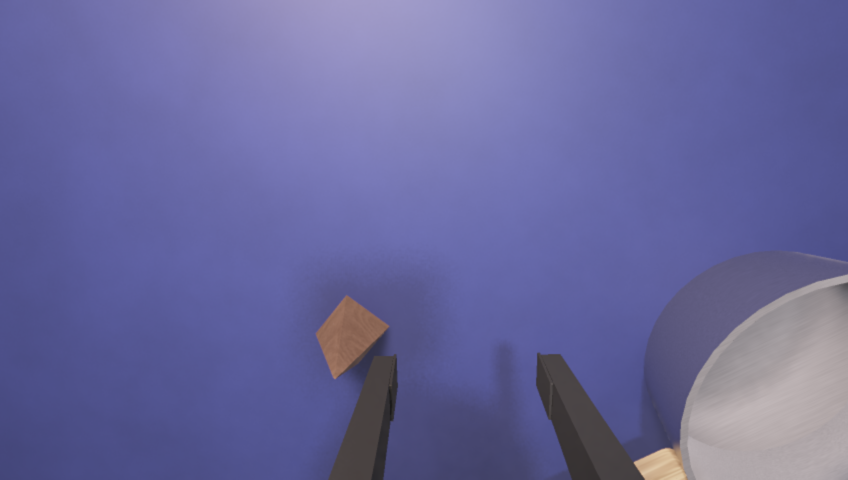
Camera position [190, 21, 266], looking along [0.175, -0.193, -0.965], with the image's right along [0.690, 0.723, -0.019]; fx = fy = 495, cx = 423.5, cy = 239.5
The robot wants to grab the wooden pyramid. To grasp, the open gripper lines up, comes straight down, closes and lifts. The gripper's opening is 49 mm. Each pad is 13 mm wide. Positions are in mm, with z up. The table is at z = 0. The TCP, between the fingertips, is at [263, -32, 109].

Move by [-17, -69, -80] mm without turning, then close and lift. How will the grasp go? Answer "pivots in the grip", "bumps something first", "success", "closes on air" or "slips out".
success
